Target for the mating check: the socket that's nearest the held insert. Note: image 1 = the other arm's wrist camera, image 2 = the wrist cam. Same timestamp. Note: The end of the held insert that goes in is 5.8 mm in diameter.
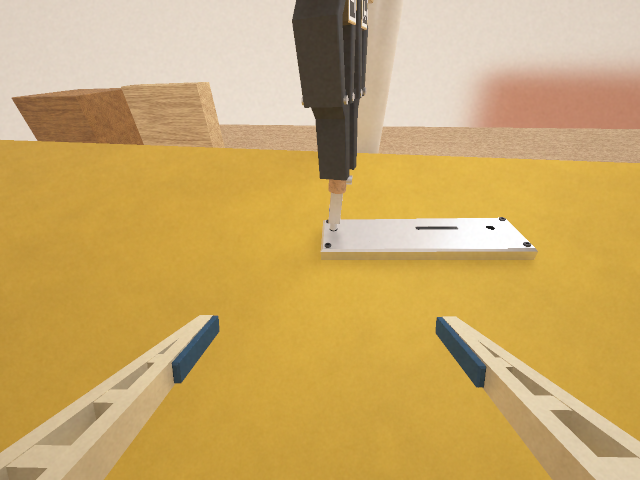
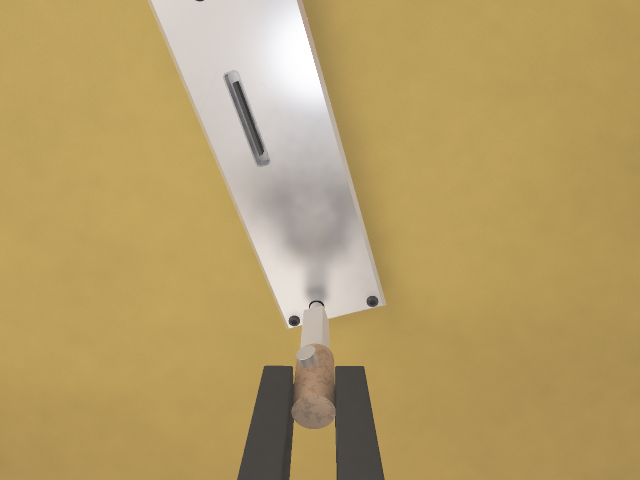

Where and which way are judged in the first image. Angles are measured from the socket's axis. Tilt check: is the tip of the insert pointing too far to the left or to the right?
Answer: left
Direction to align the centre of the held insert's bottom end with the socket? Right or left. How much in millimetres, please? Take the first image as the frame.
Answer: Right, 0.2 mm
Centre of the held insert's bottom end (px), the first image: (333, 228)
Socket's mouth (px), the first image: (333, 229)
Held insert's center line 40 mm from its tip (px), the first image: (337, 184)
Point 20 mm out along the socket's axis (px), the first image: (333, 208)
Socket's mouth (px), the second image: (316, 306)
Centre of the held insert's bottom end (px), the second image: (316, 307)
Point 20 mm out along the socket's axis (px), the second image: (317, 336)
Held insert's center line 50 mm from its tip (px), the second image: (314, 387)
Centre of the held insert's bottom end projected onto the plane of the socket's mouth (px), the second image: (316, 307)
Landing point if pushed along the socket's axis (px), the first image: (333, 229)
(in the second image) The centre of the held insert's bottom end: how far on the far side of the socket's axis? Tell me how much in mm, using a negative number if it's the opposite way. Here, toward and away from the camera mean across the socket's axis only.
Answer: 0.2
